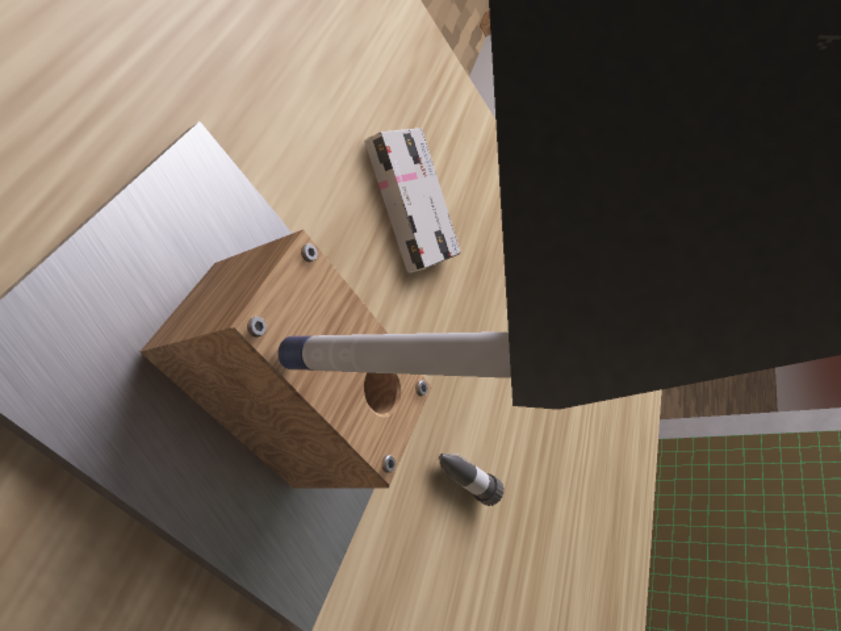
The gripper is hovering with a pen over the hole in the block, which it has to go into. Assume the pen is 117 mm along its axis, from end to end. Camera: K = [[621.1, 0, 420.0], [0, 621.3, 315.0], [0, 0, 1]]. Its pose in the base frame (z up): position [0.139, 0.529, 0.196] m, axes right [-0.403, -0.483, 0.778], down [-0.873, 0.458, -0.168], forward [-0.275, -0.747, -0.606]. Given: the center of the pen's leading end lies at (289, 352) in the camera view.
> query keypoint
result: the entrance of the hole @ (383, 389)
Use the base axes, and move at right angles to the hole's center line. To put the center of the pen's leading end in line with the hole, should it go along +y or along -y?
-y

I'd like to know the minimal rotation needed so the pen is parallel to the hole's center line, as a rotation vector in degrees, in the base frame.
[7, 5, 0]

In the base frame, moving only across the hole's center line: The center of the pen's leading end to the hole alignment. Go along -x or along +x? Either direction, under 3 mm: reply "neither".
-x

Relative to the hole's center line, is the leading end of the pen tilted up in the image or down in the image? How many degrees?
7.5° up

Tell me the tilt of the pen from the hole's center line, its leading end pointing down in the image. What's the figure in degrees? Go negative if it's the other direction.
-7.5

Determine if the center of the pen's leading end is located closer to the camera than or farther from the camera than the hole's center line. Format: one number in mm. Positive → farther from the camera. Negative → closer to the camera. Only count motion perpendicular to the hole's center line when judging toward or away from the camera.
-40

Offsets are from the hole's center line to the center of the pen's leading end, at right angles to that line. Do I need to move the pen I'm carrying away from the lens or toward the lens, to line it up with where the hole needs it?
I need to move it away from the lens.

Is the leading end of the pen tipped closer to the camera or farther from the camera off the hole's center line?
Farther

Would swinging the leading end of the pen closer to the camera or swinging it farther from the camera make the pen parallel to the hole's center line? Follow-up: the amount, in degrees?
4.0° closer

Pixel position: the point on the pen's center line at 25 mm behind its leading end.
(349, 353)

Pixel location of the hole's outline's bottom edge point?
(386, 413)

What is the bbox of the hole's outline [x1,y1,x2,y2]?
[366, 365, 399, 413]

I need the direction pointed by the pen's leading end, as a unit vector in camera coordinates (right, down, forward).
[-0.75, 0.03, 0.66]

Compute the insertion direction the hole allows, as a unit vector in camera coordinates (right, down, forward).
[-0.78, 0.17, 0.61]

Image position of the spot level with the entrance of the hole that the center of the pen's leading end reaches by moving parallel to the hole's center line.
(282, 354)

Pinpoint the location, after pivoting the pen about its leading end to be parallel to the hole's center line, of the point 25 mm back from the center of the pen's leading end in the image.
(353, 339)
